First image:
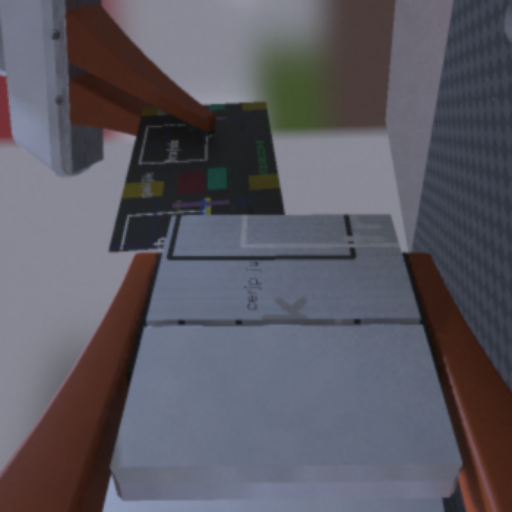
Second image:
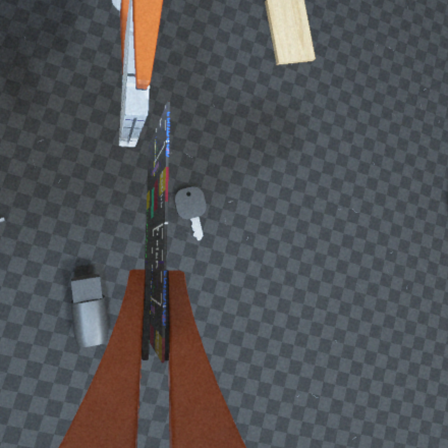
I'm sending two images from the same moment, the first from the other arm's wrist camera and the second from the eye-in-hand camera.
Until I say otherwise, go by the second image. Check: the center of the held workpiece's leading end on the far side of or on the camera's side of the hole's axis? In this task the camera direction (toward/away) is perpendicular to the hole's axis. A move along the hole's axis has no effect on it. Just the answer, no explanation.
camera's side
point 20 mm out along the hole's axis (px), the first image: (280, 183)
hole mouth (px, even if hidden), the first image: (281, 226)

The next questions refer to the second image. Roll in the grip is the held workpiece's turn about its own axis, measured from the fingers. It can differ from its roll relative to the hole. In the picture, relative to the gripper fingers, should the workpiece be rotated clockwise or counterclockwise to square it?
It should be rotated counterclockwise.

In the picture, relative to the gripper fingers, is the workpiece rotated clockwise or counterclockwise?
It's rotated clockwise.
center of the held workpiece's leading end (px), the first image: (200, 245)

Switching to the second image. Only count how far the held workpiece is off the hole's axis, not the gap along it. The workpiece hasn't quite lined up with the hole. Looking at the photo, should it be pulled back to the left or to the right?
It should be pulled back to the left.
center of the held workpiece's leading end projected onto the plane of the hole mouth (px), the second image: (157, 121)

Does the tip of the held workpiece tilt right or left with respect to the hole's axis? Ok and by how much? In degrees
left, 0.6°

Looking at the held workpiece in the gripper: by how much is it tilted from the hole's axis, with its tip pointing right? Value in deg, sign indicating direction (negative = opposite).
-0.6
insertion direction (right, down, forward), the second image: [0.04, -0.99, 0.14]
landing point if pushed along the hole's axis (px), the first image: (199, 251)
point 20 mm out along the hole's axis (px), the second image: (128, 173)
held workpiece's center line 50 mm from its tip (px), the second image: (154, 246)
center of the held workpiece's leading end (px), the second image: (157, 127)
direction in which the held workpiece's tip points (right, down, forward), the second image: [0.03, -0.97, 0.23]
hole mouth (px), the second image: (130, 133)

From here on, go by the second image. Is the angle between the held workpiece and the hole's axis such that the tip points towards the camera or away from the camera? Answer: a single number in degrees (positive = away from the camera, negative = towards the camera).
5.3
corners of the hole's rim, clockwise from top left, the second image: (133, 117), (137, 118), (128, 144), (126, 144)

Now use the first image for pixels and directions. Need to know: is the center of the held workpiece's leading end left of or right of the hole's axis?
left
